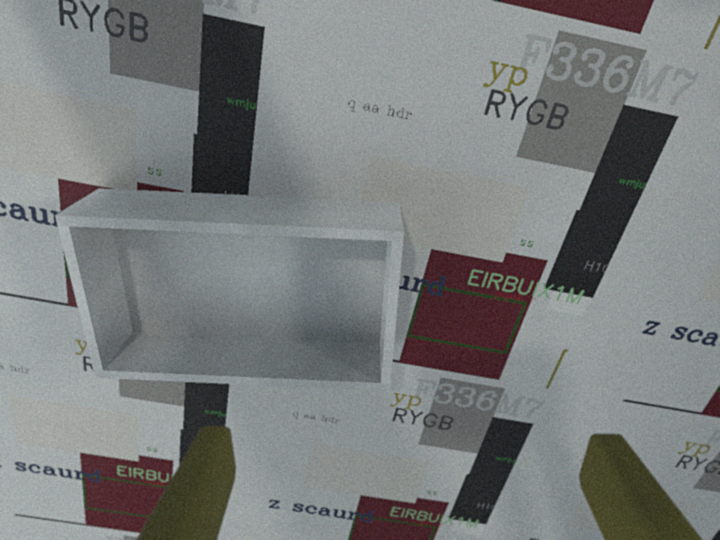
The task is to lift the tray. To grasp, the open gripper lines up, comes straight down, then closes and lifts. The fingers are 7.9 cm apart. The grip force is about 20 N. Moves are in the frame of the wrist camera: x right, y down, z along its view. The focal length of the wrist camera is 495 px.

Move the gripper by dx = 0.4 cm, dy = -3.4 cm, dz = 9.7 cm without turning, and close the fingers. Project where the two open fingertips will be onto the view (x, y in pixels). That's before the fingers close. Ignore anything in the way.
(302, 286) and (489, 289)

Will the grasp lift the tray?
Yes

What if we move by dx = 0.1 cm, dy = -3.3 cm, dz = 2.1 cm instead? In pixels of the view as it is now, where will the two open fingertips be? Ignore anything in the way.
(258, 298) and (554, 302)

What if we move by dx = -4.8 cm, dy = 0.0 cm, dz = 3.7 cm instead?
(103, 405) and (366, 410)
